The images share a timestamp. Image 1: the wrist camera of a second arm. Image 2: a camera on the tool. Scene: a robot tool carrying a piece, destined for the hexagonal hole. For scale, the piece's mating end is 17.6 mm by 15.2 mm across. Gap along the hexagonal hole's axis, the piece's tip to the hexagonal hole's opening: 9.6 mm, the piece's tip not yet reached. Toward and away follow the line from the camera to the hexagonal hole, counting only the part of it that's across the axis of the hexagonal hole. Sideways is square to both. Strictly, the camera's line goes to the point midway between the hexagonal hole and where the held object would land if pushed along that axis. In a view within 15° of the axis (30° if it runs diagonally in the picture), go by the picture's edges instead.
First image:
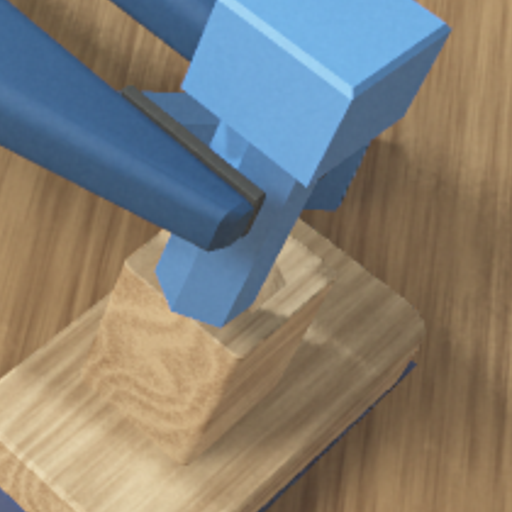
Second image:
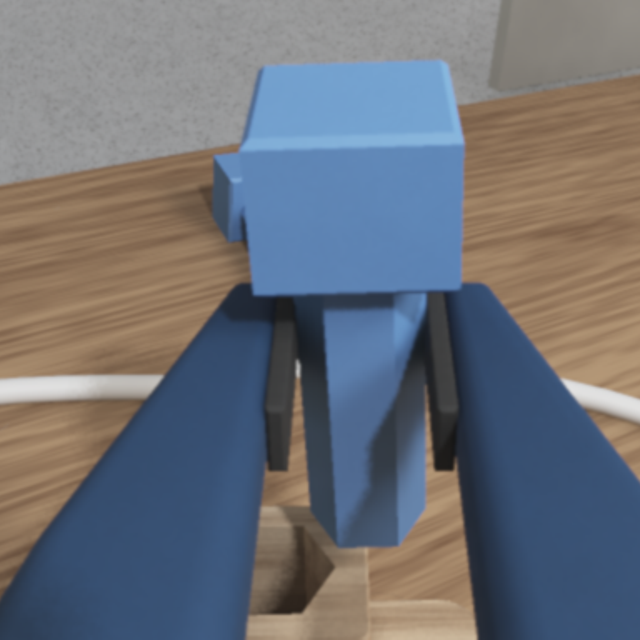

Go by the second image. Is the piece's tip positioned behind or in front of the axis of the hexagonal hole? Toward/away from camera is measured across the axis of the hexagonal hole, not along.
behind
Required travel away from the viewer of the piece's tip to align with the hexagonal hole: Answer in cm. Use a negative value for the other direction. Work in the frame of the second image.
-0.2
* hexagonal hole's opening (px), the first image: [231, 267]
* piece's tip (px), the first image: [203, 287]
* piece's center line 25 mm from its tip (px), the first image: [248, 194]
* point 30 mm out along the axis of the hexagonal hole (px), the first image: [281, 162]
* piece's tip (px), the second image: [367, 509]
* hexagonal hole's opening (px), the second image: [269, 568]
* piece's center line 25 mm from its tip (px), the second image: [362, 378]
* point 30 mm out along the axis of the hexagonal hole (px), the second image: [260, 416]
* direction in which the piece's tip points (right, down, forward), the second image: [0.03, 0.86, 0.51]
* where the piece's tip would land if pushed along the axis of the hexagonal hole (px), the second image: [367, 555]
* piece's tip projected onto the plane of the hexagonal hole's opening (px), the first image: [189, 319]
